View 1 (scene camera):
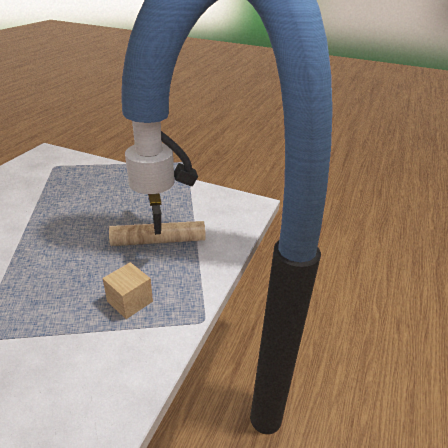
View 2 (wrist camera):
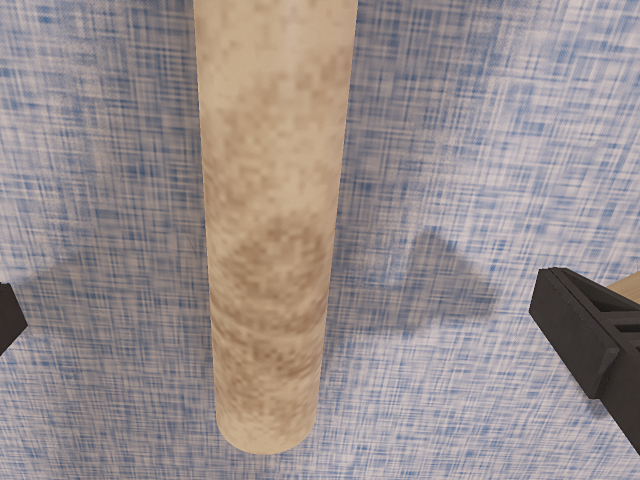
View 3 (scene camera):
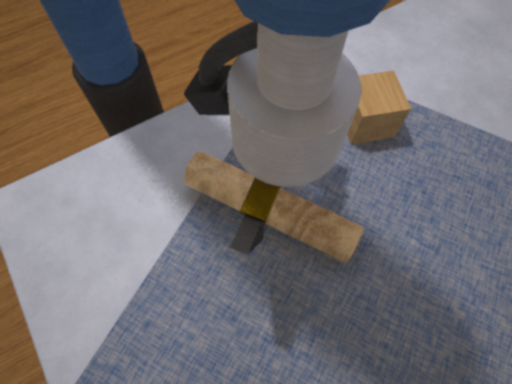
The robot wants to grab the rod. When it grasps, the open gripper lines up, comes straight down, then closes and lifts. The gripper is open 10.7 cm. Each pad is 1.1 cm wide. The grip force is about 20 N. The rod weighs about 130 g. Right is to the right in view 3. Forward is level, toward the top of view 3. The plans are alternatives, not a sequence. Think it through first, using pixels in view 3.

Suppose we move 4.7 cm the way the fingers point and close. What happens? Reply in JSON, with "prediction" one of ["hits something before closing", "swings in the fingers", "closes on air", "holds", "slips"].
Open fingertips: [257, 249] and [293, 160]
Their height above the table: 1.9 cm
Way in: clear.
The fingers overlap it by 2.1 cm from their tips.
Width at the pads: 3.9 cm
Once gripped, the pads press on it about 5° from head-on.
Weight: about 130 g
Center of mass: [270, 204], 0.5 cm horizontally from the middle of where it's gripped
The pads can hold that.
Answer: {"prediction": "holds"}

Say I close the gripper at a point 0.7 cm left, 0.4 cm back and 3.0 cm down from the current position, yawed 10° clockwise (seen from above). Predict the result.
Open fingertips: [241, 244] and [296, 159]
Their height above the table: 3.6 cm
Way in: clear.
The fingers overlap it by 0.4 cm from their tips.
They meet a corner or a slope.
That's too steep for friction to hold.
Answer: It slips out of the fingers as they lift.

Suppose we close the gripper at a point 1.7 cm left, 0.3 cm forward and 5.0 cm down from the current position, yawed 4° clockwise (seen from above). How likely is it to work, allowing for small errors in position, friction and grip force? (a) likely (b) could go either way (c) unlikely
Open fingertips: [236, 246] and [280, 161]
Their height above the table: 1.6 cm
Way in: clear.
The fingers overlap it by 2.4 cm from their tips.
Width at the pads: 3.9 cm
Once gripped, the pads press on it head-on.
Weight: about 130 g
Center of mass: [270, 204], 1.3 cm horizontally from the middle of where it's gripped
The pads can hold that.
Answer: a

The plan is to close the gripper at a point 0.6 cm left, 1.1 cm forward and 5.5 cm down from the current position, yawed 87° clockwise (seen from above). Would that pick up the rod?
Open fingertips: [222, 181] and [318, 211]
Their height above the table: 1.1 cm
Way in: a finger hits the rod at [219, 172].
Answer: No

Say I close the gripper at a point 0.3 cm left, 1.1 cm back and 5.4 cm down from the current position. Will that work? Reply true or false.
Open fingertips: [253, 262] and [290, 172]
Their height above the table: 1.2 cm
Way in: clear.
The fingers overlap it by 2.8 cm from their tips.
Width at the pads: 3.9 cm
Once gripped, the pads press on it about 5° from head-on.
Weight: about 130 g
Center of mass: [270, 204], 0.6 cm horizontally from the middle of where it's gripped
The pads can hold that.
Answer: true

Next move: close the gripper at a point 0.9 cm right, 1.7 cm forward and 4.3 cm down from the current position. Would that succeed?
Open fingertips: [266, 231] and [301, 145]
Their height above the table: 2.3 cm
Way in: clear.
The fingers overlap it by 1.7 cm from their tips.
Width at the pads: 3.8 cm
Once gripped, the pads press on it about 10° from head-on.
Weight: about 130 g
Center of mass: [270, 204], 0.7 cm horizontally from the middle of where it's gripped
The pads can hold that.
Answer: Yes

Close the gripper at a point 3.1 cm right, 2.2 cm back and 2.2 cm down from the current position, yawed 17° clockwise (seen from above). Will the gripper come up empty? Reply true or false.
Open fingertips: [276, 256] and [342, 175]
Their height above the table: 4.4 cm
Way in: clear.
Between the pads: nothing. They close 0.4 cm short of it.
Answer: true
